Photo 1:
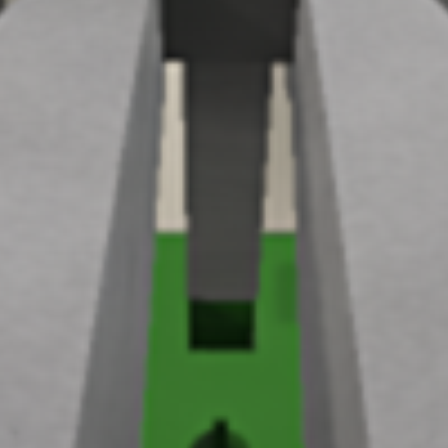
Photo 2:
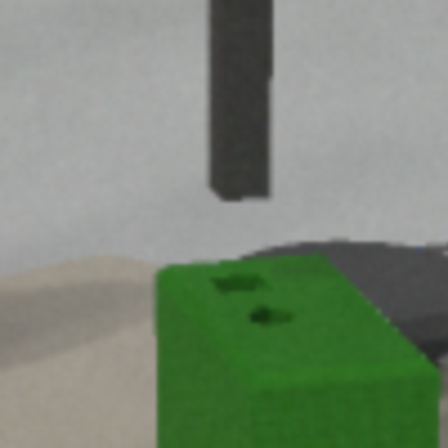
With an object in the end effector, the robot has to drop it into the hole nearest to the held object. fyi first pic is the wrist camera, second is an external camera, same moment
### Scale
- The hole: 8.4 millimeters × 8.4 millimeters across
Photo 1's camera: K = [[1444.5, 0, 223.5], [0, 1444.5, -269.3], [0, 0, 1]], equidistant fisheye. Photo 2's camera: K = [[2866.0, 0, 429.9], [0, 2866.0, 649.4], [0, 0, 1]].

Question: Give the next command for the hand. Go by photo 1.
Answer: It's lined up and straight, so slide it straight in.

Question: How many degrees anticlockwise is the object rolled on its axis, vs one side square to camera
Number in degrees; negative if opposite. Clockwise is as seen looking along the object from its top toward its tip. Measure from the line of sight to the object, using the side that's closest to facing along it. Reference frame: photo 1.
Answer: 0
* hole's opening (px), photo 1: (222, 320)
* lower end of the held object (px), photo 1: (223, 268)
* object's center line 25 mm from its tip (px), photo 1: (225, 157)
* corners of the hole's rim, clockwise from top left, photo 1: (189, 289), (256, 291), (256, 351), (187, 350)
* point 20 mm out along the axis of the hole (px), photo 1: (223, 248)
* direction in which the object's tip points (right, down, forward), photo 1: [-0.01, 0.74, 0.67]
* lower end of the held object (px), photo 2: (240, 193)
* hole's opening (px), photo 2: (239, 282)
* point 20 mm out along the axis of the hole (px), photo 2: (240, 162)
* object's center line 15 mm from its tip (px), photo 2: (240, 101)
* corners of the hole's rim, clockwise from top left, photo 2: (208, 276), (257, 272), (271, 288), (221, 292)
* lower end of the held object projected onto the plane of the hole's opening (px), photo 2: (240, 282)
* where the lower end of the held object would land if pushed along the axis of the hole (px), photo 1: (222, 321)
